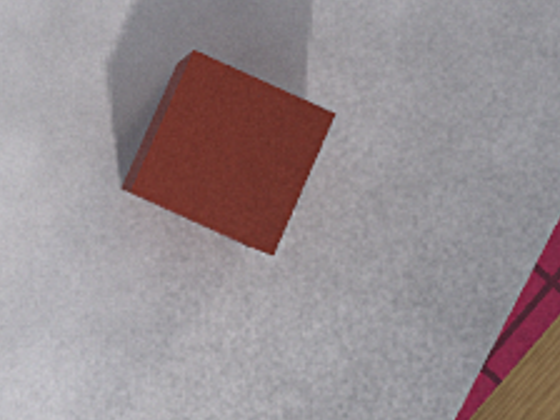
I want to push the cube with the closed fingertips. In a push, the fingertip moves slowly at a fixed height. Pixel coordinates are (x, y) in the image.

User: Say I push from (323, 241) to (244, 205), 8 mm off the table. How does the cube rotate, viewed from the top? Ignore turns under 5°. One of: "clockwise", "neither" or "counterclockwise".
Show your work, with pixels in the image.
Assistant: In the image, it goes mostly left.
The center of mass is at (222, 153). Projected to the push's height, it's at (214, 154).
The push's line passes below the center of mass.
Pushing left, below the center of mass, turns it clockwise.
Answer: clockwise
